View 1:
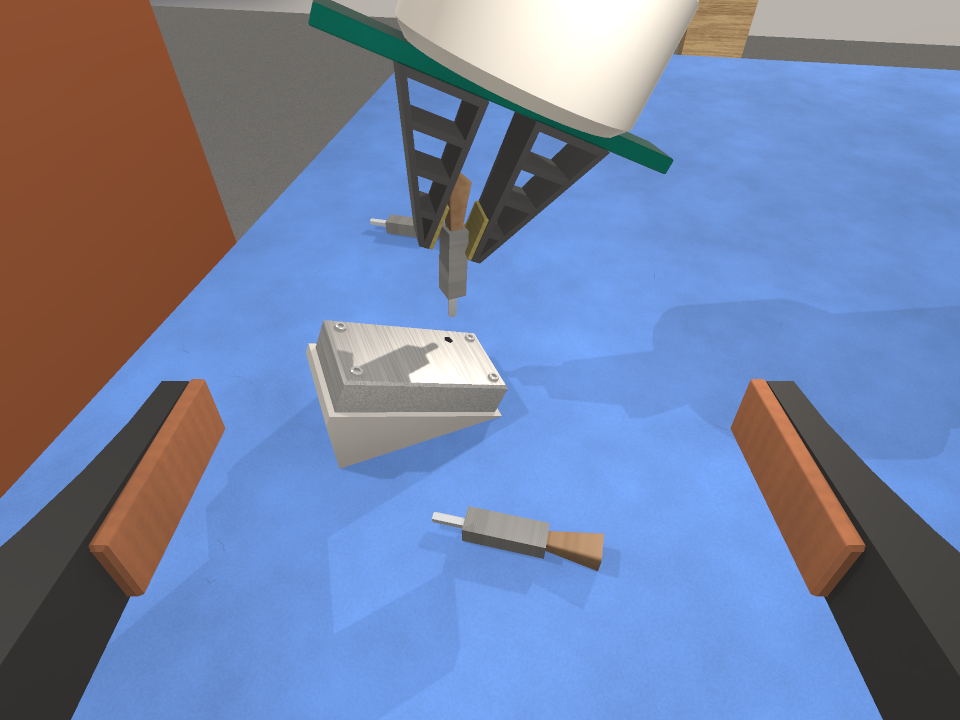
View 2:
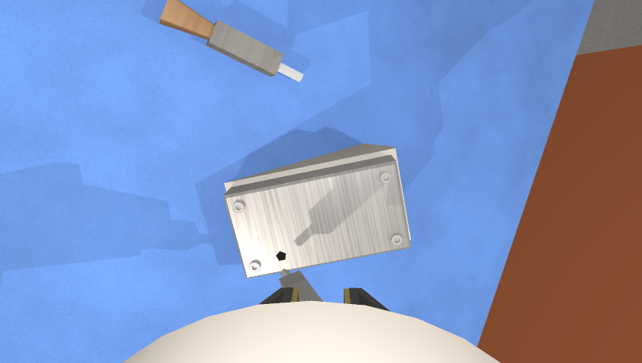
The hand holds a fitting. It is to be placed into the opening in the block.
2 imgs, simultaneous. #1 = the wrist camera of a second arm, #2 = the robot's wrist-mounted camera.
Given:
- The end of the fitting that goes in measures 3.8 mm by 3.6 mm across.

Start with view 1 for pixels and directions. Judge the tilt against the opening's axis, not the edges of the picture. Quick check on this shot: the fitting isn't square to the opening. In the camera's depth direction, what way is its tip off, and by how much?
Away from the camera, 10°
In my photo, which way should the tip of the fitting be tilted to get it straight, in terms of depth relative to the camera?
Toward the camera
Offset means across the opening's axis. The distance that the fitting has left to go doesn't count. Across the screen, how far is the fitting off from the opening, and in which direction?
3 mm to the left
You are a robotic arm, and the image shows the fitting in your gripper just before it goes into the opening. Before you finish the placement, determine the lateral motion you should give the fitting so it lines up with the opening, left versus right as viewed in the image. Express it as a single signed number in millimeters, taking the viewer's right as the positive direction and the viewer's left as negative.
+3 mm
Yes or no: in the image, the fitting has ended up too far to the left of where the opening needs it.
Yes
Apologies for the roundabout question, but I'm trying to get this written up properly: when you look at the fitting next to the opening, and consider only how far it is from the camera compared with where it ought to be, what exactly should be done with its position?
Move it closer to the camera
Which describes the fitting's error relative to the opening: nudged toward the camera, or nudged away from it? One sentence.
It's nudged away from the camera.
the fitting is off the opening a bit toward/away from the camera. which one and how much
away, 1 mm
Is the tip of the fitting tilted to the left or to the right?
The tip is tilted to the right.
